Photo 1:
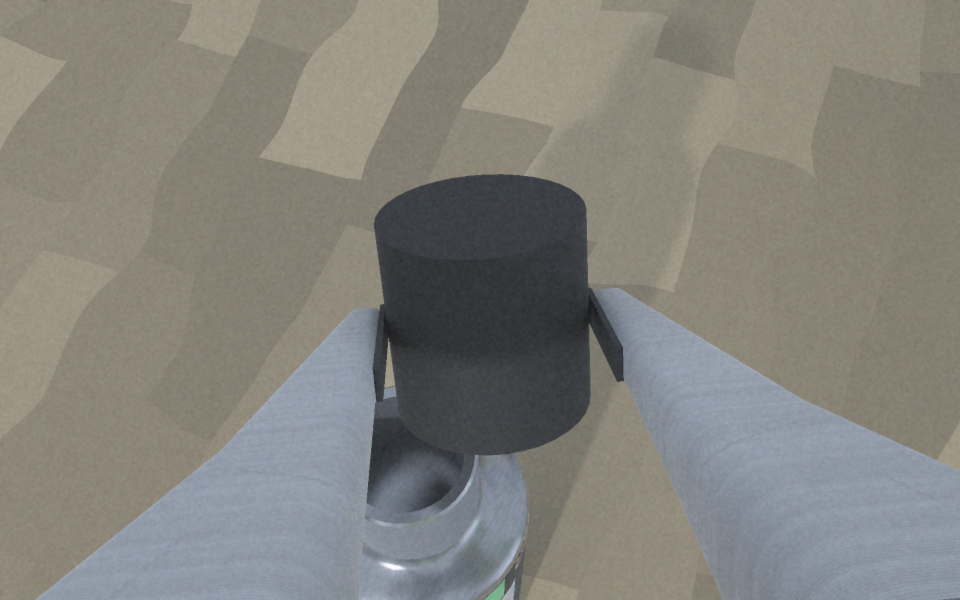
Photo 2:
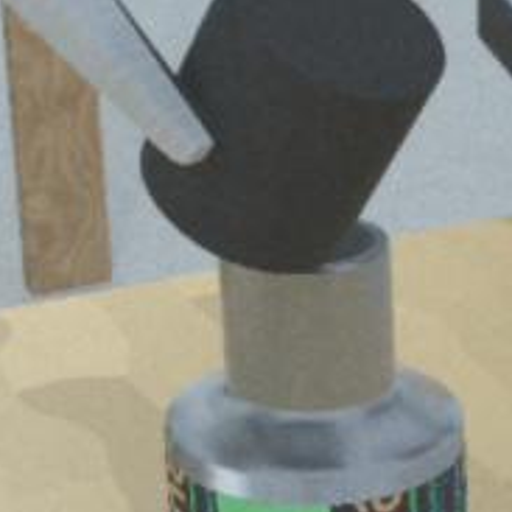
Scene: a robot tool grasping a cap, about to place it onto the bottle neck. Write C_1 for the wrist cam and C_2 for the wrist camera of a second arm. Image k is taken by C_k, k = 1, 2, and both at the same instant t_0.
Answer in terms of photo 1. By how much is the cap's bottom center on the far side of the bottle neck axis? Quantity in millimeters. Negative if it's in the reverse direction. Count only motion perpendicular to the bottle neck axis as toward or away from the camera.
2.6
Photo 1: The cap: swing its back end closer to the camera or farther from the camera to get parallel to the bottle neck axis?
Closer
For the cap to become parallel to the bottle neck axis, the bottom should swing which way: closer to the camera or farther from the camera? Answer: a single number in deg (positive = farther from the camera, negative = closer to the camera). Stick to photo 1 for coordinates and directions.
34
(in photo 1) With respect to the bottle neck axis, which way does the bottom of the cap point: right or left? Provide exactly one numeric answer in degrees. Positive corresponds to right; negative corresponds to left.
0
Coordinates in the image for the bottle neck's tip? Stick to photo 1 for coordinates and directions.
(403,452)
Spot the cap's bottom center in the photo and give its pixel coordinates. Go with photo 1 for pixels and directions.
(494,398)
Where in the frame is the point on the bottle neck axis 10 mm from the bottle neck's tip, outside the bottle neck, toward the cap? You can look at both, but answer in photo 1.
(397,428)
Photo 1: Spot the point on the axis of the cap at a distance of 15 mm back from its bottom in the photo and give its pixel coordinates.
(487,307)
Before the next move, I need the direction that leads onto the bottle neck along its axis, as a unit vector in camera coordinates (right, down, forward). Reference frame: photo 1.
[0.01, 0.48, 0.88]
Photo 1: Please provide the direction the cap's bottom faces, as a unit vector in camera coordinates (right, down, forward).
[0.07, 0.88, 0.47]
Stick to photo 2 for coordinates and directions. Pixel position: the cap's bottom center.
(242,192)
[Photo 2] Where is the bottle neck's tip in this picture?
(303,240)
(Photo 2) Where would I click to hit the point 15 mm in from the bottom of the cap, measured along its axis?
(288,105)
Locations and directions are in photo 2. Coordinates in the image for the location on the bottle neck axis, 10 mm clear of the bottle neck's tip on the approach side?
(299,168)
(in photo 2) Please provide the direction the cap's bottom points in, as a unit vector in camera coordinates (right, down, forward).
[-0.32, 0.75, 0.58]
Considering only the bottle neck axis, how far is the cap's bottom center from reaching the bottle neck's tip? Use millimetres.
11.3 mm
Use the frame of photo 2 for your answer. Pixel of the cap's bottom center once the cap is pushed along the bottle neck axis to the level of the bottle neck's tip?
(247,276)
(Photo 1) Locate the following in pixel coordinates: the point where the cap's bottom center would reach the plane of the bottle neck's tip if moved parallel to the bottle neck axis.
(493,426)
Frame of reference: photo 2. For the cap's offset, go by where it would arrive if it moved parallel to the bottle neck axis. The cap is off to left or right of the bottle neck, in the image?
Left
